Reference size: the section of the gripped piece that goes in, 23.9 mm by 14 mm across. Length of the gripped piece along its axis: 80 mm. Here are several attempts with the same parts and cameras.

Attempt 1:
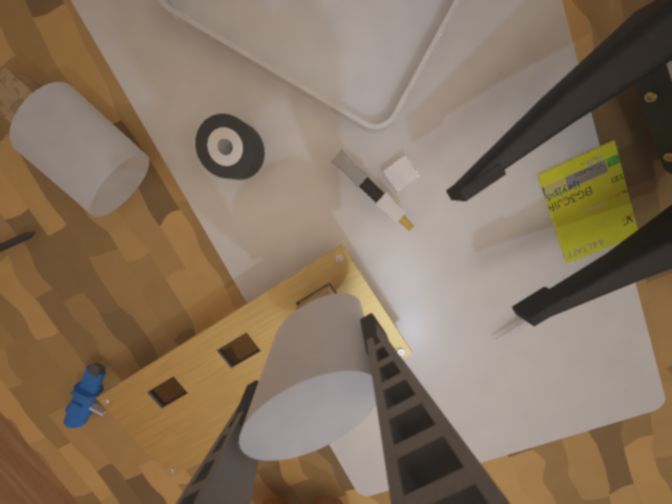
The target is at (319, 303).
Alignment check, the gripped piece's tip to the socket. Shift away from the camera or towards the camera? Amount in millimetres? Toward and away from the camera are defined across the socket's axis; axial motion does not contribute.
0.0 mm
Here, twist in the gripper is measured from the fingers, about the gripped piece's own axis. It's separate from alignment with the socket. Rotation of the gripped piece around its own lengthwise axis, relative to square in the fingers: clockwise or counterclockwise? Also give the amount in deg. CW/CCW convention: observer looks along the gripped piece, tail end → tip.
0.0 degrees
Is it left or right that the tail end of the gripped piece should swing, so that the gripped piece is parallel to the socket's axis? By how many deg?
Left, 6.0 degrees
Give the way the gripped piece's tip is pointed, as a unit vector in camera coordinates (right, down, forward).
[-0.04, -0.29, 0.96]

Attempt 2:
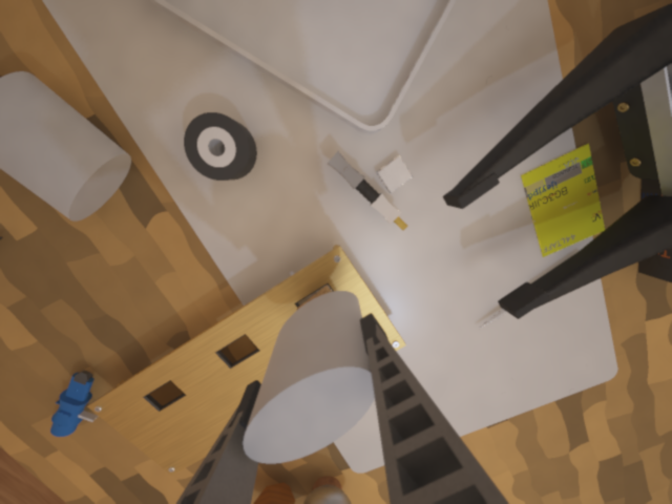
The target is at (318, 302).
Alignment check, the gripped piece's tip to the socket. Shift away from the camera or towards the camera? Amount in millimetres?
Away, 1.9 mm
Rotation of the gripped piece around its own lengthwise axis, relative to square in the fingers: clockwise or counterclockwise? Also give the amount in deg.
Counterclockwise, 6.4 degrees
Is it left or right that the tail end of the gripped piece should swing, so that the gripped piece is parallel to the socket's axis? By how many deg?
0.0 degrees
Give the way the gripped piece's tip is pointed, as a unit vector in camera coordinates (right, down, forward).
[-0.04, -0.29, 0.96]

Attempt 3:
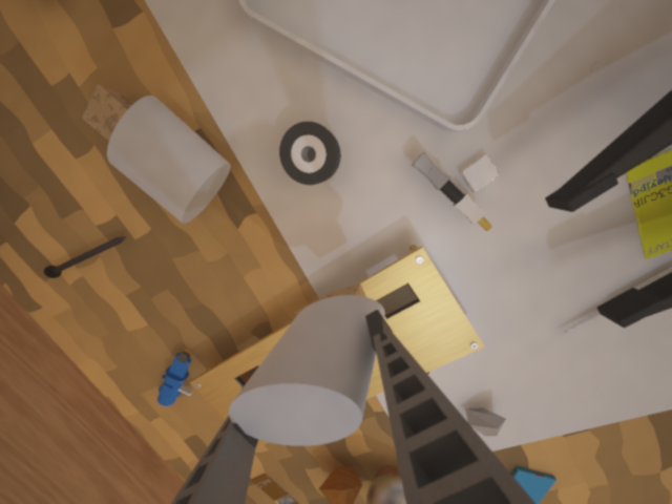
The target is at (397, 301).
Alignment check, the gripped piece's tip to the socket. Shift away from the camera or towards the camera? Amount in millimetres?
Away, 11.1 mm
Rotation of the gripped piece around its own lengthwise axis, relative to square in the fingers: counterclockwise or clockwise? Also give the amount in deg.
Clockwise, 9.1 degrees
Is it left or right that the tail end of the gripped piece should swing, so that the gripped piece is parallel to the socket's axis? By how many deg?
Right, 10.2 degrees
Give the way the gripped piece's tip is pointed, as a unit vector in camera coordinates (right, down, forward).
[0.27, -0.35, 0.90]
